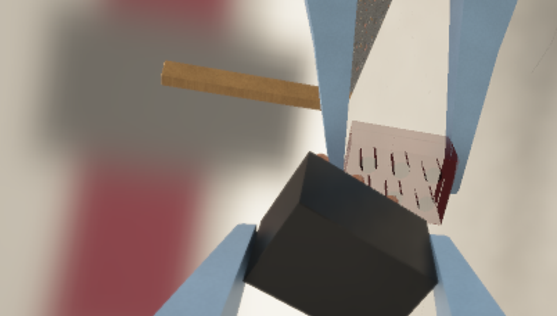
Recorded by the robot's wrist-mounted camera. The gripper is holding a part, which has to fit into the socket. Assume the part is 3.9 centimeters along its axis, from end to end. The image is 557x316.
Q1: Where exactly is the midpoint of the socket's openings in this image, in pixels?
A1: (397, 186)
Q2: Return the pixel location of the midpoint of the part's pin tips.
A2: (344, 197)
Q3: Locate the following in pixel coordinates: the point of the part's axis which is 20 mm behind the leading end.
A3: (342, 235)
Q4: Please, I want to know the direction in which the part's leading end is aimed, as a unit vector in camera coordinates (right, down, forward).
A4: [0.02, -0.41, 0.91]
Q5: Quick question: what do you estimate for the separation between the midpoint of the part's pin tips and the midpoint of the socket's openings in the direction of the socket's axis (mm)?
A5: 37.6 mm
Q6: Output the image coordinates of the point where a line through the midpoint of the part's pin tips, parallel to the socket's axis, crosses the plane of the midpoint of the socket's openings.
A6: (347, 144)
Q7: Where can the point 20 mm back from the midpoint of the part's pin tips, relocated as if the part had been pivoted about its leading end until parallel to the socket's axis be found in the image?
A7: (342, 235)
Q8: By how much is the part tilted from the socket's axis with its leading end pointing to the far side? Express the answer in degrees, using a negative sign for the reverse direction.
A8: 0
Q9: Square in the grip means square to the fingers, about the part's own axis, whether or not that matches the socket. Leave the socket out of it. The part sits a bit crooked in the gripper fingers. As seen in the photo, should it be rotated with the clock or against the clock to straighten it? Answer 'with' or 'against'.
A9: against
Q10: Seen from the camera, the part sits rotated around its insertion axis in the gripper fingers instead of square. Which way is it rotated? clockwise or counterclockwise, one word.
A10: clockwise
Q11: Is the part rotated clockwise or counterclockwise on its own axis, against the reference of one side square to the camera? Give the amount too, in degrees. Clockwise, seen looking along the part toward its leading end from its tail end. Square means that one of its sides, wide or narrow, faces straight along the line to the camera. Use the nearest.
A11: clockwise, 31°
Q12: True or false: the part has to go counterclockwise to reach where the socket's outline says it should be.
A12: True.
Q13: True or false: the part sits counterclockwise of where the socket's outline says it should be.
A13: False.
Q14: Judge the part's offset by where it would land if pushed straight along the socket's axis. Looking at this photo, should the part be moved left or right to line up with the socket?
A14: It should be moved right.
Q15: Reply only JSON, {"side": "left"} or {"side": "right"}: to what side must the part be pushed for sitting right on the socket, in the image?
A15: {"side": "right"}
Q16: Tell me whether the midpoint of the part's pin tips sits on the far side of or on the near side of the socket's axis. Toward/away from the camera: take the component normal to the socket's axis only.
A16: near side
